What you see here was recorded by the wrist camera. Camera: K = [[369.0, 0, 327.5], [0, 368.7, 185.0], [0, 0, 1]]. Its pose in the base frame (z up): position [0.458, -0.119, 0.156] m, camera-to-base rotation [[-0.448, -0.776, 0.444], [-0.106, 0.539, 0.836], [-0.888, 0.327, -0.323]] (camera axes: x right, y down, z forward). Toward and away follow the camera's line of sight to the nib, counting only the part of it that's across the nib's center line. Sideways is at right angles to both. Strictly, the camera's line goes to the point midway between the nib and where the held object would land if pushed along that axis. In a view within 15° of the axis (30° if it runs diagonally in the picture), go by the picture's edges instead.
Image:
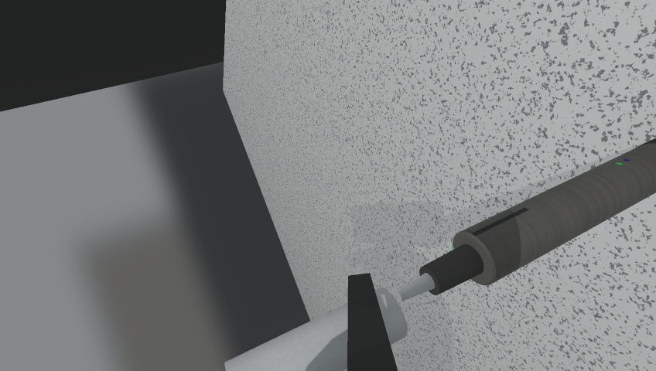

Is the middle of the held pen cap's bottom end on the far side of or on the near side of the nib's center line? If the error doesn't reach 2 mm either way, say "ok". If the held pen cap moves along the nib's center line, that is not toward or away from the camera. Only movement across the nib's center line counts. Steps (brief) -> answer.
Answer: Leading end at x=392, y=311, nib at x=398, y=296
Gap along the axis ≈ 3.9 mm
Pushed straight on, it lands at x=405, y=304
Its miss has a component of 1.7 px to the near side
Scale that way ≈ 1.46 px/mm
Offset = 1.7 / 1.46 = 1.2 mm
=> ok

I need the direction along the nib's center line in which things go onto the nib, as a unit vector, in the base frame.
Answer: [0.00, 0.00, -1.00]

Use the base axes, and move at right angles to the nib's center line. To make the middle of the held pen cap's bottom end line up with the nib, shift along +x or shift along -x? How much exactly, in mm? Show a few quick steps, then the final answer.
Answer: Move toward the bottom of the picture ≈ -2.5 mm, along [-0.99, 0.11, 0.00]
Move to the far side ≈ 1.2 mm, along [0.11, 0.99, 0.00]
x: -2.5 × -0.99 + 1.2 × 0.11 = 2.6 mm
=> 2.6 mm +x

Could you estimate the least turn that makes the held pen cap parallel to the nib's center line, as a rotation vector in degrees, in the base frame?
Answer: [0, -1, 0]

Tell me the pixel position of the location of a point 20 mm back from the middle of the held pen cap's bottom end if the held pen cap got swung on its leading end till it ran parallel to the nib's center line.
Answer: x=321, y=349

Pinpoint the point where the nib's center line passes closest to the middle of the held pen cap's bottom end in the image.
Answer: x=386, y=302
